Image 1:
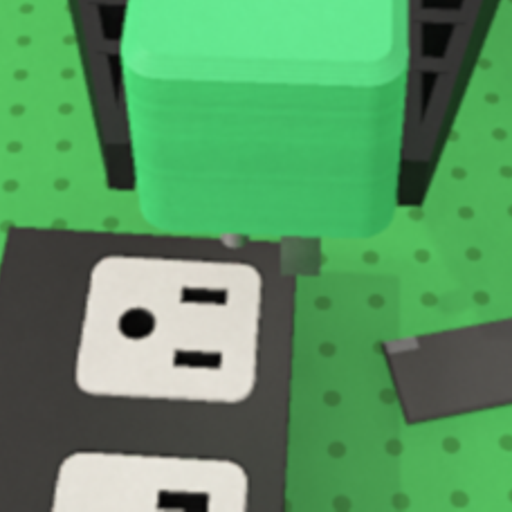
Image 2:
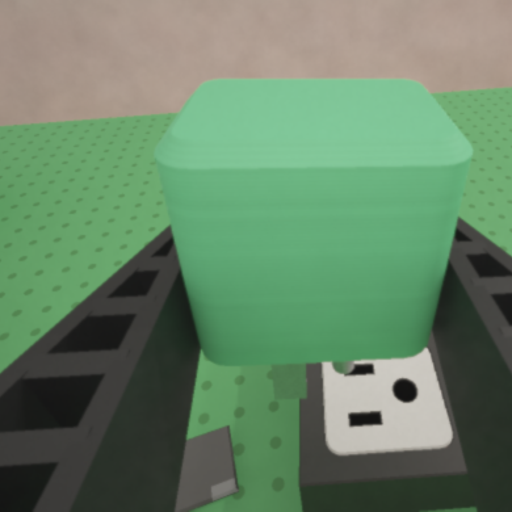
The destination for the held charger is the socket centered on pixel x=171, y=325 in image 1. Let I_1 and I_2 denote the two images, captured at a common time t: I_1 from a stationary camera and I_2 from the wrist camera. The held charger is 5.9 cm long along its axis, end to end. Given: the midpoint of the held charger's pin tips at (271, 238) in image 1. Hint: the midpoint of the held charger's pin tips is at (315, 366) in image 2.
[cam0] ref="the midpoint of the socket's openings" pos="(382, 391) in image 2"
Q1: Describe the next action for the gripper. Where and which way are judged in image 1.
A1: Swing the held charger's tail end 2.7° farther from the camera, pivoting on its tip. Shift the held charger 16.7 mm left and 3.1 mm closer to the camera. Then push it straight in.
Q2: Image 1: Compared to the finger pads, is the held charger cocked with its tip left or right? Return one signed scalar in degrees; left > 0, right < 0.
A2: -1.8
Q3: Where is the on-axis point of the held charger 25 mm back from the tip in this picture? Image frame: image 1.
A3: (269, 145)
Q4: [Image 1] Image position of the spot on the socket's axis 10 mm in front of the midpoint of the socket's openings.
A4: (169, 291)
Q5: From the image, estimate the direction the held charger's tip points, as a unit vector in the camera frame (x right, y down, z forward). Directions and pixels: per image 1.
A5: [0.00, 0.69, 0.72]
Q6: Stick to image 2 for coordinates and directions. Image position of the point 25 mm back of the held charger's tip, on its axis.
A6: (315, 282)
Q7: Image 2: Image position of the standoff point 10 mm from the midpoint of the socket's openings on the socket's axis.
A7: (384, 369)
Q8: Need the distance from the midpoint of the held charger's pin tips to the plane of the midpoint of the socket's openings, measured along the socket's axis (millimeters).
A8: 20.2
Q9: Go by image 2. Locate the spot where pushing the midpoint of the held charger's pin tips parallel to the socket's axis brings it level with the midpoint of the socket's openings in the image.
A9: (318, 413)
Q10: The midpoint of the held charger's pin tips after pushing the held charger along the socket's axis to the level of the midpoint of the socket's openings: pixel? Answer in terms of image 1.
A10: (268, 309)
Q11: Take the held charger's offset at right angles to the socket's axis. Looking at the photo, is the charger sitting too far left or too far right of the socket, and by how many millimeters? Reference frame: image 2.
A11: Too far left, 15.6 mm
